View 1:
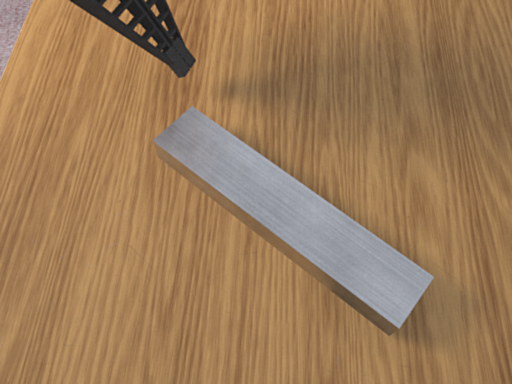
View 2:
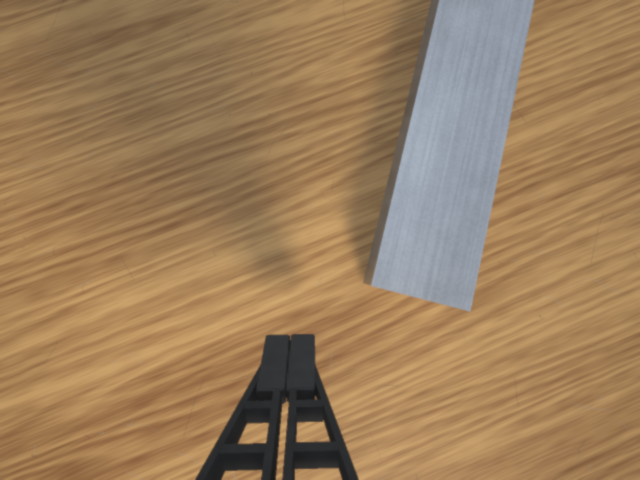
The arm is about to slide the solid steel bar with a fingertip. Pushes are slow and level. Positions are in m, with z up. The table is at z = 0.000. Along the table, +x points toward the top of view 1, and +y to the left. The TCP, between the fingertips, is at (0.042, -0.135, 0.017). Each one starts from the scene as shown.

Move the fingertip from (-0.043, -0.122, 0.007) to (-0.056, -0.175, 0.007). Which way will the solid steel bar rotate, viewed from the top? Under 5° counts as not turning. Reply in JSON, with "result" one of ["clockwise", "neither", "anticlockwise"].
{"result": "clockwise"}

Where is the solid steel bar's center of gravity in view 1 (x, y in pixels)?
(281, 210)

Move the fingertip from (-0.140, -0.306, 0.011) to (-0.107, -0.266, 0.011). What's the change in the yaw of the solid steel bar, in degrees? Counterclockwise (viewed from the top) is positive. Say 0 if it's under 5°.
0

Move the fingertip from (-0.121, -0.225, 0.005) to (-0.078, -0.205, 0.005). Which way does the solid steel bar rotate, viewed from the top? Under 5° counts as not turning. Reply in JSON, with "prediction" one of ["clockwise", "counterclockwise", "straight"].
{"prediction": "counterclockwise"}

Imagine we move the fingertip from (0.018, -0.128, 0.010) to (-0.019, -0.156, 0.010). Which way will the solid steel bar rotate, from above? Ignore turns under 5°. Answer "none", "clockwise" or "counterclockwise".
none

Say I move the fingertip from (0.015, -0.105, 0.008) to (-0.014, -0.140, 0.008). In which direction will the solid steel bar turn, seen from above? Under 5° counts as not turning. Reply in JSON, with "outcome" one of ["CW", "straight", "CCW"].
{"outcome": "straight"}

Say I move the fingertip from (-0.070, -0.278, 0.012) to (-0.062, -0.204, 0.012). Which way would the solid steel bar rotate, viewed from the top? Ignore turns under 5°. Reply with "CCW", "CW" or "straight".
CW

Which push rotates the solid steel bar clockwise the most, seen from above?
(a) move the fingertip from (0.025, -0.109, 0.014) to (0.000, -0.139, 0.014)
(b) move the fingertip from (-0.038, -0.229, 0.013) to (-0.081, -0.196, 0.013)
(b)
